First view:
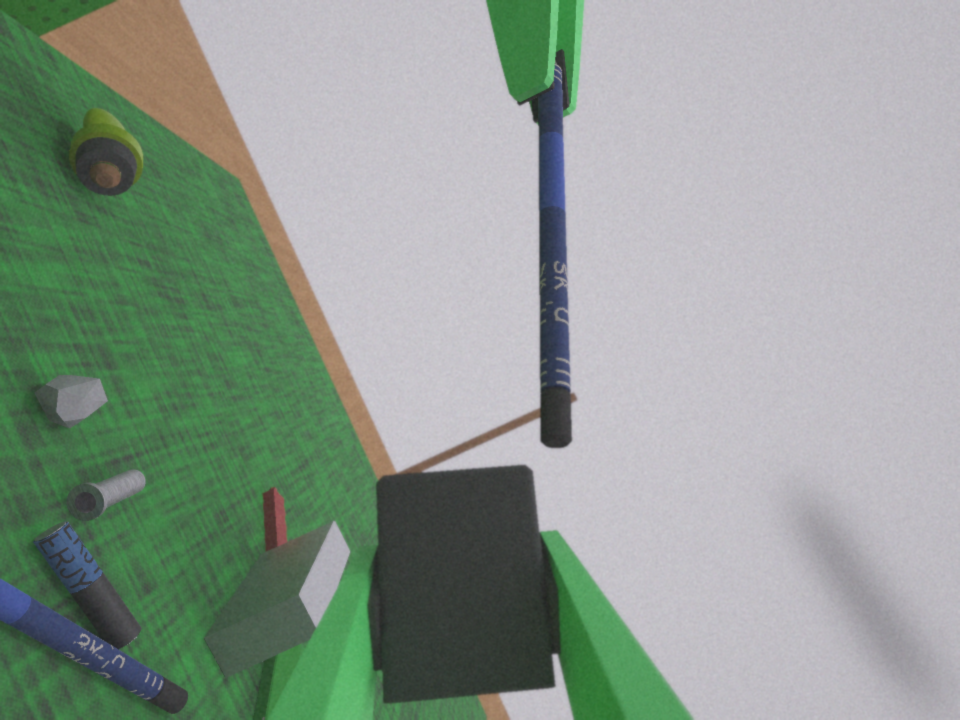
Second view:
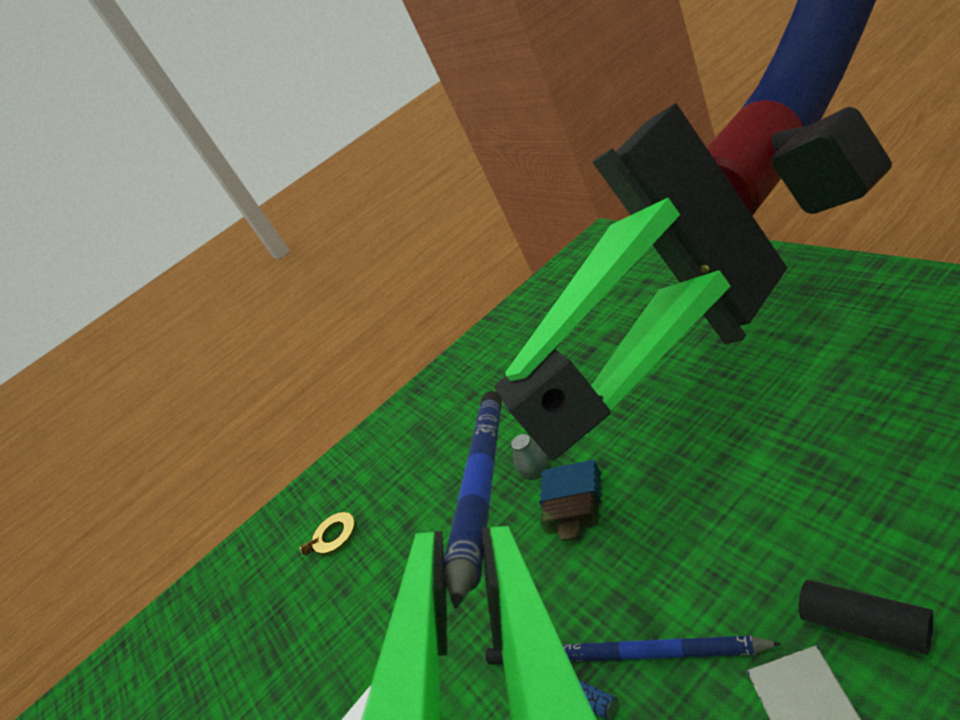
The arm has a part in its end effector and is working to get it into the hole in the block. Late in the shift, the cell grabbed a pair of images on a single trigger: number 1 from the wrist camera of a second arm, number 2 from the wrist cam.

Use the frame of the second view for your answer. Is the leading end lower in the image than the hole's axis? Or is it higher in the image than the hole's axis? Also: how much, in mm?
higher, 3.8 mm

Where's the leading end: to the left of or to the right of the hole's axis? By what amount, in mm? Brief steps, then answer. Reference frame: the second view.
Leading end at (491, 400), hole at (554, 400)
Gap along the axis ≈ 9.7 mm
Pushed straight in, it lands at (488, 394)
Its miss has a component of 66.1 px to the left
Scale that way ≈ 2.37 px/mm
Offset = 66.1 / 2.37 = 27.9 mm
Answer: left, 27.9 mm

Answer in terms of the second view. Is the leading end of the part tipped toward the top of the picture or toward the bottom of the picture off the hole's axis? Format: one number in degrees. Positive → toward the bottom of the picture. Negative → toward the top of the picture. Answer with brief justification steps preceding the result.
Leading end at (491, 400)
50 mm back along its center line: (484, 440)
If it were straight, that would be at (514, 439)
The difference has a component of 1.0 px toward the bottom of the picture
At about 2.94 px/mm, that's 1.0 / 2.94 = 0.3 mm
Its rear end leans asin(0.3 / 50) = 0° that way
Answer: 0

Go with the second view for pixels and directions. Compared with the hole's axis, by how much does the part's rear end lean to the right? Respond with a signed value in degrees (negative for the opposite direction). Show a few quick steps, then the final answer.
Leading end at (491, 400)
50 mm back along its center line: (484, 440)
If it were straight, that would be at (514, 439)
The difference has a component of 29.6 px to the left
At about 3.03 px/mm, that's 29.6 / 3.03 = 9.8 mm
Its rear end leans asin(9.8 / 50) = 11° that way, so its leading end points to the right
Answer: -11

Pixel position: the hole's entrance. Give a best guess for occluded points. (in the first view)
(480, 478)

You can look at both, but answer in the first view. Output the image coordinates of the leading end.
(556, 444)

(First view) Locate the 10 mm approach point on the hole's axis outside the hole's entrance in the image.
(476, 433)

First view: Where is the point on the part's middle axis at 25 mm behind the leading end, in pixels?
(554, 357)

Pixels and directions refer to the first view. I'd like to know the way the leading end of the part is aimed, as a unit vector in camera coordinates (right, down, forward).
[-0.03, 0.89, -0.45]

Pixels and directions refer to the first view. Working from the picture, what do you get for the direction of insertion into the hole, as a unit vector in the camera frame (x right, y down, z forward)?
[0.08, 0.95, -0.31]

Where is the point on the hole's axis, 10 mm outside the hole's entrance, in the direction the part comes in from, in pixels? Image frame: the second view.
(560, 407)

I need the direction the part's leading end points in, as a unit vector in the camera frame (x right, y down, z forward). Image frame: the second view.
[0.06, -0.20, 0.98]

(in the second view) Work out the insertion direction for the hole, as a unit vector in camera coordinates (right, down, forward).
[-0.13, -0.19, 0.97]

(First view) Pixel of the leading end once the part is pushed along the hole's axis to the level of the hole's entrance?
(560, 482)

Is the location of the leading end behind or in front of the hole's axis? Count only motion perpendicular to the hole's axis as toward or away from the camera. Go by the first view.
behind

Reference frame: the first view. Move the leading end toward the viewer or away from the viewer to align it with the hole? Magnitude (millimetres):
toward, 21.1 mm
